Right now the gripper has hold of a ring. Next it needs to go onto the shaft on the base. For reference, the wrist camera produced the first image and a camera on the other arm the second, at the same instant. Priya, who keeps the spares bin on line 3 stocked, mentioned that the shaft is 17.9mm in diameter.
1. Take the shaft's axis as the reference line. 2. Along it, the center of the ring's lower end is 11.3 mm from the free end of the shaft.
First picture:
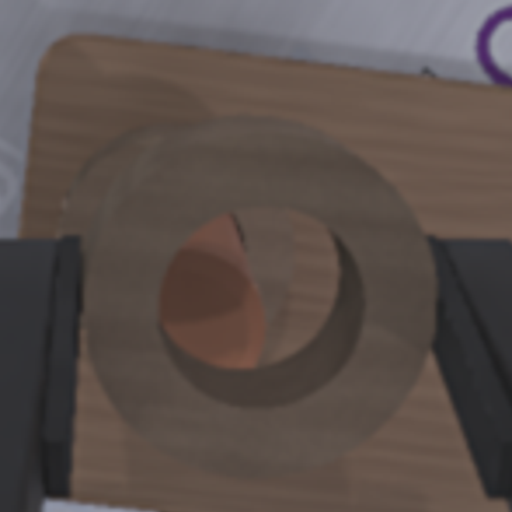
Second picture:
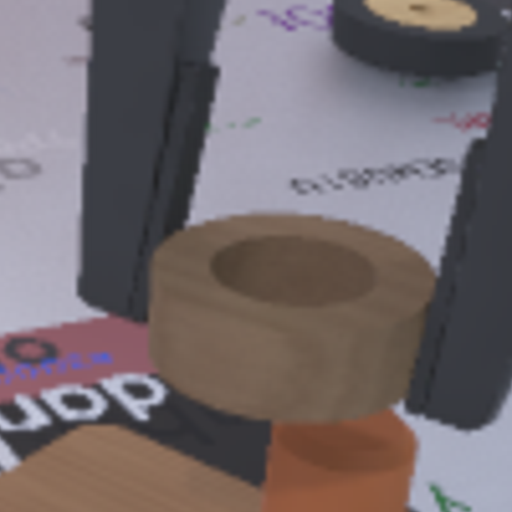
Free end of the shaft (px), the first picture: (185, 334)
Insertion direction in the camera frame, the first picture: [0.00, -0.19, 0.98]

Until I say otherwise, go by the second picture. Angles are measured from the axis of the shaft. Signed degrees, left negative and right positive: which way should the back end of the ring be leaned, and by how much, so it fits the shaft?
+3°

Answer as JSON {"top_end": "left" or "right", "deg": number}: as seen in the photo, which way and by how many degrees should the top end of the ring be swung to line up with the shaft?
{"top_end": "right", "deg": 3}
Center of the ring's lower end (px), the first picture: (244, 276)
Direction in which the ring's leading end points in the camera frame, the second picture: [0.01, 0.88, 0.48]
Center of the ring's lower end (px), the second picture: (288, 355)
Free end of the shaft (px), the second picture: (348, 420)
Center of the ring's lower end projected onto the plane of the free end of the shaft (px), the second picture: (275, 440)
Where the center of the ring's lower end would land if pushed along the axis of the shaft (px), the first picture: (234, 246)
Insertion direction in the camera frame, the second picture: [-0.04, 0.87, 0.49]

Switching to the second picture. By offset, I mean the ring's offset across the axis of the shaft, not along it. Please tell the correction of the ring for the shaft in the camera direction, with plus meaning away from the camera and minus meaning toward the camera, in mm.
+7.4 mm

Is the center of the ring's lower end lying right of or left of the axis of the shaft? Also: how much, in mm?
8.2 mm left

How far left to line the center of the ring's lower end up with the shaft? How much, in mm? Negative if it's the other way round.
-8.2
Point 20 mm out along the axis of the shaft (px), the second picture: (372, 271)
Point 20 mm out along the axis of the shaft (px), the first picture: (195, 404)
